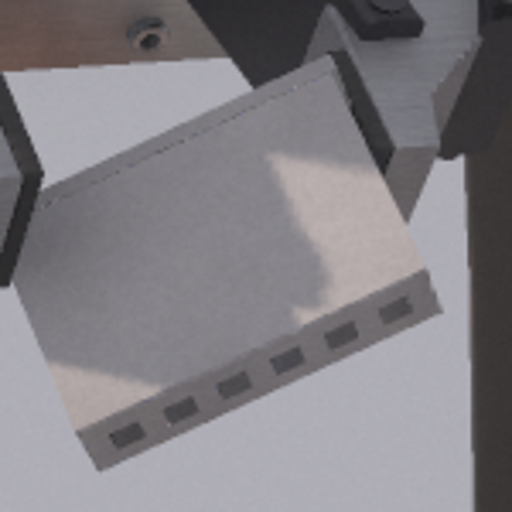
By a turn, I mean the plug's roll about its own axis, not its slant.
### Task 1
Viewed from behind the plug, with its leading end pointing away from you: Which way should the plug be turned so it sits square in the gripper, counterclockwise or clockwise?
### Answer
counterclockwise
